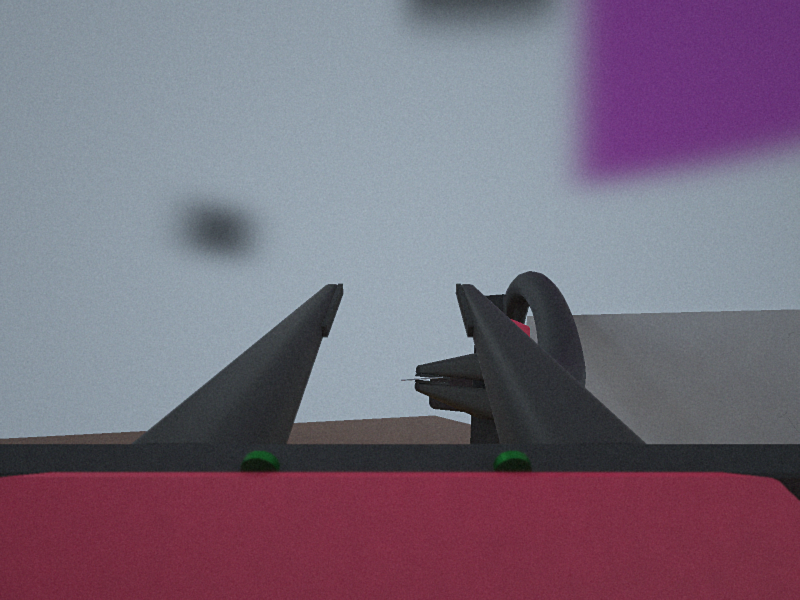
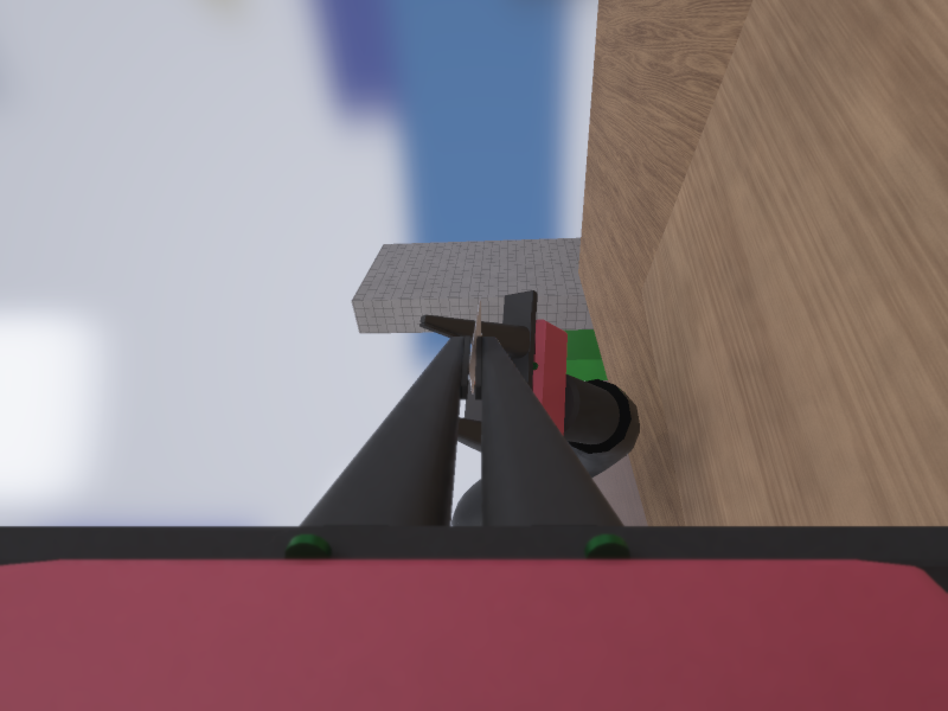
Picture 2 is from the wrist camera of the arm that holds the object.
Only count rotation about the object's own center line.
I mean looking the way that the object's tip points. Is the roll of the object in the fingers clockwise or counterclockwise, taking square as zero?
Clockwise

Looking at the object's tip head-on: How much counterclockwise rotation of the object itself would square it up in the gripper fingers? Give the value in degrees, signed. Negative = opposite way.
-9

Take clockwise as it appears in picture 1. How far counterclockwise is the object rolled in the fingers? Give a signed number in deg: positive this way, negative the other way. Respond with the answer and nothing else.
+9

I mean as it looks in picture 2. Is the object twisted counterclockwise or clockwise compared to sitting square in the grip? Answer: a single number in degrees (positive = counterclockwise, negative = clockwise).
-9

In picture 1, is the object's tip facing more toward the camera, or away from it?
Toward
